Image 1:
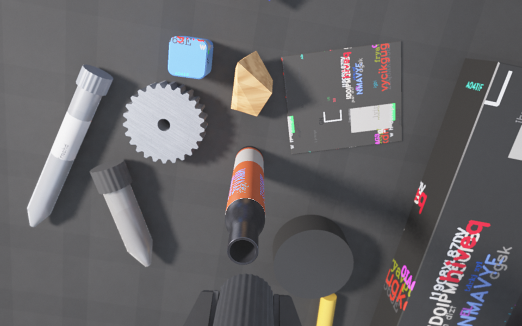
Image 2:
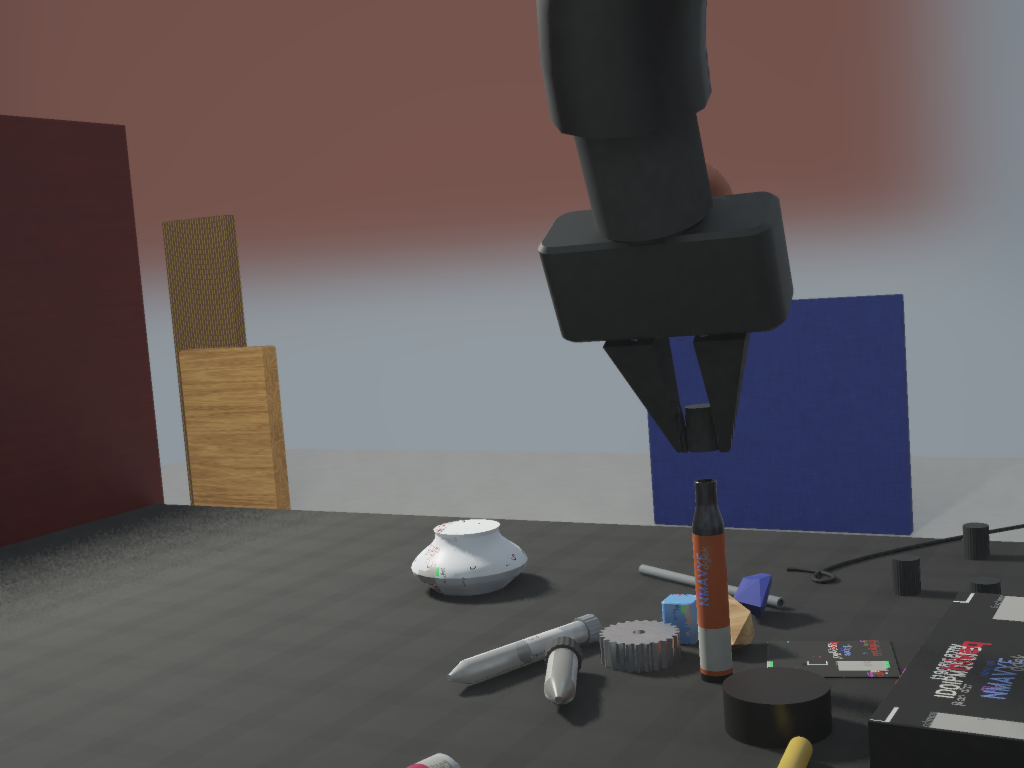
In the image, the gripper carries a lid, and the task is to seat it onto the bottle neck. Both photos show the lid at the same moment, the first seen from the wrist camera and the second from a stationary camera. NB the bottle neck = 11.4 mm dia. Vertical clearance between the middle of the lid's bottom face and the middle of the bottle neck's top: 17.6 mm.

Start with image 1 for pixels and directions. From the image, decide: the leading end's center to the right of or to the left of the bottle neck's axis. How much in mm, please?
right, 2.1 mm
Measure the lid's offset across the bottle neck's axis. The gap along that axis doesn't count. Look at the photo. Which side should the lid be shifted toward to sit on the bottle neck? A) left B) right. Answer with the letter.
A
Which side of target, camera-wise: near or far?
Far.
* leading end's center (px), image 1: [246, 296]
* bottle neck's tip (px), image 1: [242, 251]
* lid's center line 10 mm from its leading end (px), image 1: [244, 318]
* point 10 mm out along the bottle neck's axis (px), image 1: [241, 267]
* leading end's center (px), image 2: [704, 449]
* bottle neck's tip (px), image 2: [705, 480]
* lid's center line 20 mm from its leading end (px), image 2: [701, 411]
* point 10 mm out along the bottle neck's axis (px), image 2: [704, 462]
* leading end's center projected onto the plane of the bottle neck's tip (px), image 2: [706, 482]
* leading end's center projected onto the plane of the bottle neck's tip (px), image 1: [247, 264]
